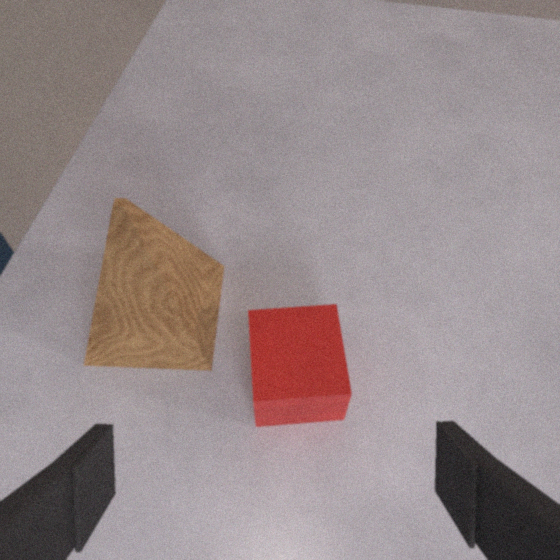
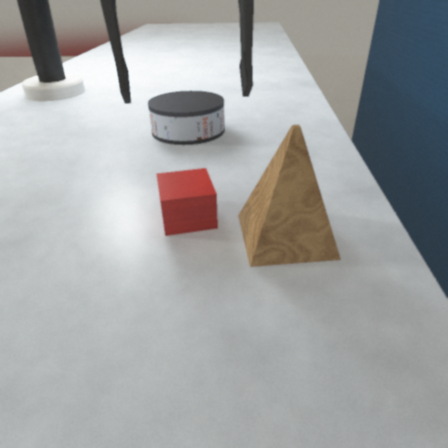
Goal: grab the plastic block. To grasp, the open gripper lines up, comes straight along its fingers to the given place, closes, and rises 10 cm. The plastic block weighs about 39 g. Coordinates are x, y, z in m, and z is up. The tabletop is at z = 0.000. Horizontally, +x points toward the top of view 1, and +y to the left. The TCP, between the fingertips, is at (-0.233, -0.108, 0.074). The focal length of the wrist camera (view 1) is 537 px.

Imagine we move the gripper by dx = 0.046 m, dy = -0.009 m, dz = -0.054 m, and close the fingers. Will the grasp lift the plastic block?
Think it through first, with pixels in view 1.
Open fingertips: (191, 382) and (406, 380)
Their height above the table: 0.020 m
Way in: clear.
The fingers overlap it by 0.014 m from their tips.
Width at the pads: 0.038 m
Once gripped, the pads press on it head-on.
Weight: about 39 g
Center of mass: (296, 365)
The pads can hold that.
Answer: Yes.
